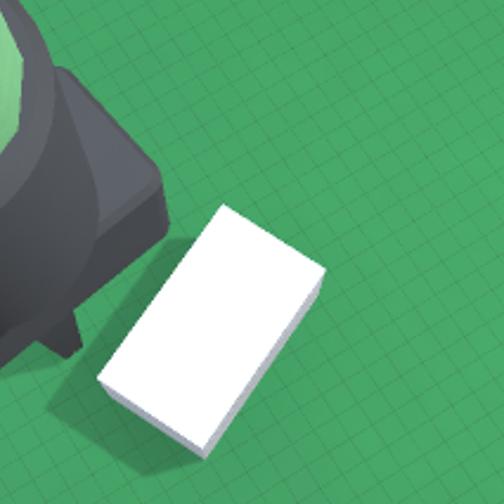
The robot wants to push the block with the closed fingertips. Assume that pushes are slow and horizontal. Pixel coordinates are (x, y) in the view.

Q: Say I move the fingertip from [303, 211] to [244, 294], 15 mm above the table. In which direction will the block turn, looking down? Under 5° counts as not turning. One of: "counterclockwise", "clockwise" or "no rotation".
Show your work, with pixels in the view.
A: In the view, it goes mostly down.
The center of mass is at [213, 334].
The push's line passes through the center of mass.
Pushing down, through the center of mass, slides it with almost no turn.
Answer: no rotation
